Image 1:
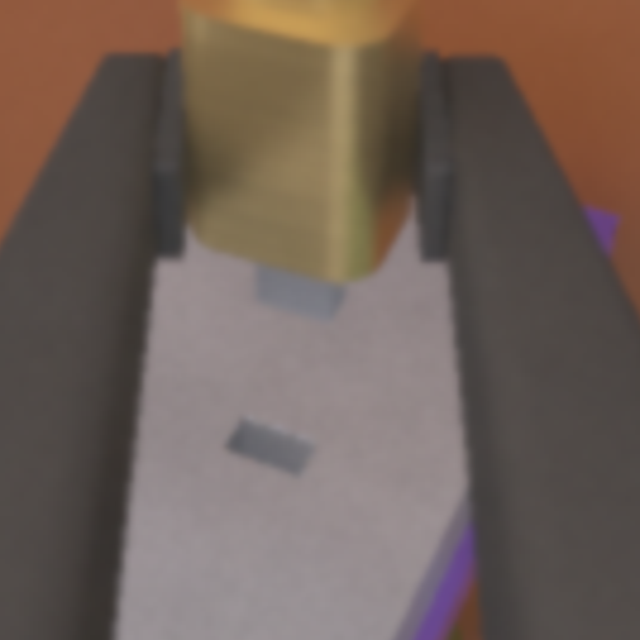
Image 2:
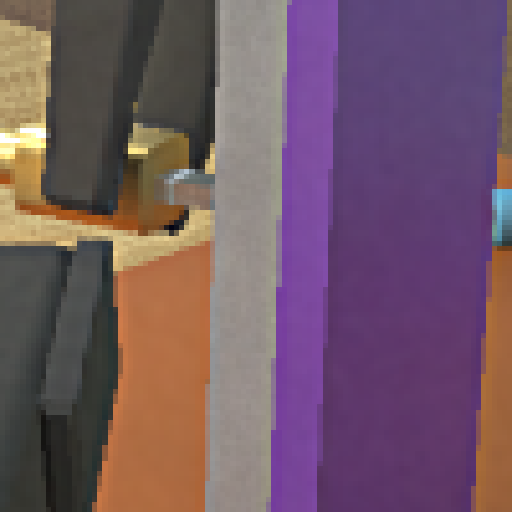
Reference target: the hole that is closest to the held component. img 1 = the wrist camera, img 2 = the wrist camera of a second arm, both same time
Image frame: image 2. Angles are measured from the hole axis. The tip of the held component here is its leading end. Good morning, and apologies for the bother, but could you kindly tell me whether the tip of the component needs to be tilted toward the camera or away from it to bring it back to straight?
Toward
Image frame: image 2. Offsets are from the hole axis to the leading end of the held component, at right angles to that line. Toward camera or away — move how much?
2 mm toward the camera.
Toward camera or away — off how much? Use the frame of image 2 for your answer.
2 mm away from the camera.
